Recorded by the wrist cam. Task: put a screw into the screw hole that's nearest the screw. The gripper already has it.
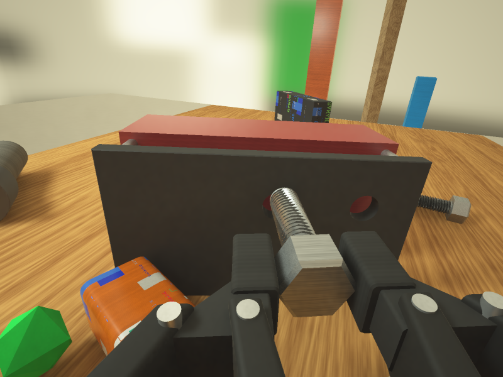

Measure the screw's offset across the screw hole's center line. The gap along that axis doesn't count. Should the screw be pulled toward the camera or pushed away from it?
pushed
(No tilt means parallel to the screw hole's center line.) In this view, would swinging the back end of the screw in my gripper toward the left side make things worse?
No
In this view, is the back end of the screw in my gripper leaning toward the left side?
No
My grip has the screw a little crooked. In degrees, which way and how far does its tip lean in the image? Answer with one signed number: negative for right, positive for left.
2°
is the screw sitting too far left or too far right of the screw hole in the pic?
too far right
